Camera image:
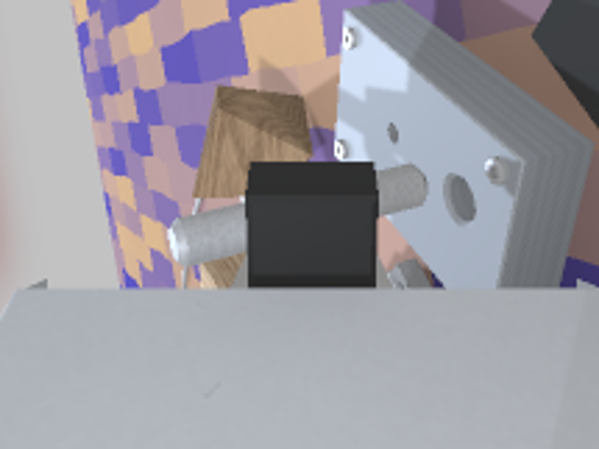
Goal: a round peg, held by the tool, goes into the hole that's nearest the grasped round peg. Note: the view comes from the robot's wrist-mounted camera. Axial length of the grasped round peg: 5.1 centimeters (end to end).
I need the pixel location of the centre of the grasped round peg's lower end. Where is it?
(420, 183)

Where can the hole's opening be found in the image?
(458, 200)

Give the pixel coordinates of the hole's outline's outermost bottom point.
(465, 223)

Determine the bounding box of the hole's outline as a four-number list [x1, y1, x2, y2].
[445, 177, 472, 223]

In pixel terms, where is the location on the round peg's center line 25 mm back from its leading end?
(306, 211)

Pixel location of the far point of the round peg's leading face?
(413, 185)

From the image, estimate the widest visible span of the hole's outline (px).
47

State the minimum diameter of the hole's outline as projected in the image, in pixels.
24

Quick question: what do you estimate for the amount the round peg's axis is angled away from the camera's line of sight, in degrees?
61

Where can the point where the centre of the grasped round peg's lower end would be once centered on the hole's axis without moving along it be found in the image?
(421, 210)

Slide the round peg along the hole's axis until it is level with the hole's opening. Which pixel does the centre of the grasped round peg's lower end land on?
(457, 173)

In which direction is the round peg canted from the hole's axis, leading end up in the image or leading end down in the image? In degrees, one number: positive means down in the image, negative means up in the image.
0

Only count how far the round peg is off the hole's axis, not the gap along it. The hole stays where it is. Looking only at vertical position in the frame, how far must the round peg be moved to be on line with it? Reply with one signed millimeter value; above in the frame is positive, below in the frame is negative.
-5.2 mm

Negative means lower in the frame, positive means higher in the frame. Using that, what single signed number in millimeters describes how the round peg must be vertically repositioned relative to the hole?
-5.2 mm

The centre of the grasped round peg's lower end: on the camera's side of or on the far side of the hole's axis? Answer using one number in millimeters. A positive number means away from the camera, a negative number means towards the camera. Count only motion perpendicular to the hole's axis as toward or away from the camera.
-2.4
